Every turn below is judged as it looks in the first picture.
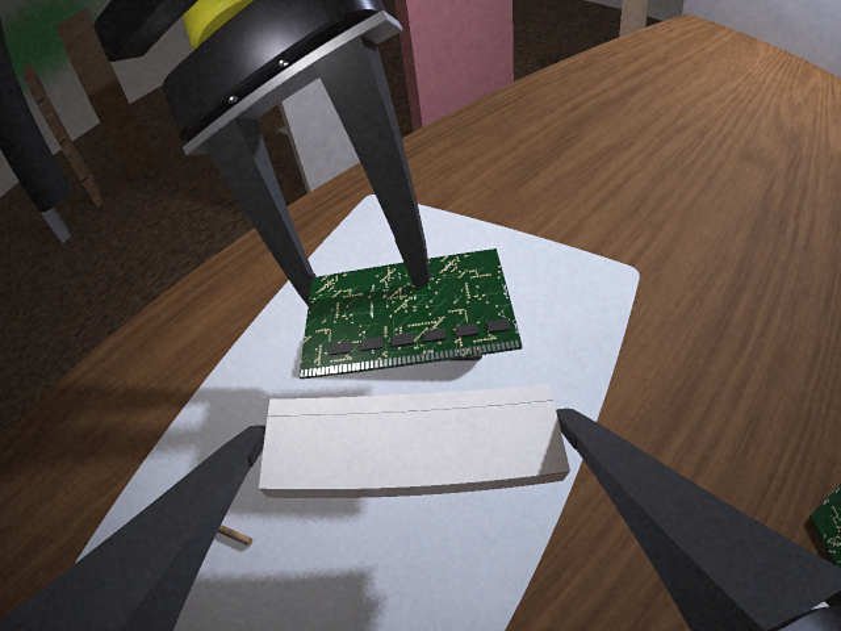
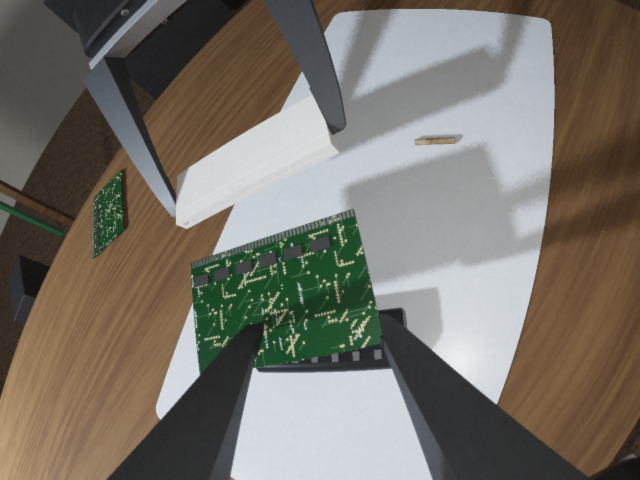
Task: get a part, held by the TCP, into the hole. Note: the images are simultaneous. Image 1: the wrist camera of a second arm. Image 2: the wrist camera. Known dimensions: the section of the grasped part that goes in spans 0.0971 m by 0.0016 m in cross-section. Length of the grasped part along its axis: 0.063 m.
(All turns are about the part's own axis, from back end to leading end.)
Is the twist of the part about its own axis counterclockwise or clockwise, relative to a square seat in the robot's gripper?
clockwise

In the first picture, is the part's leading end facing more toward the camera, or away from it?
toward

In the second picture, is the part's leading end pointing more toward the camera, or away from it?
away

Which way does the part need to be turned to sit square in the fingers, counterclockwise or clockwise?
counterclockwise
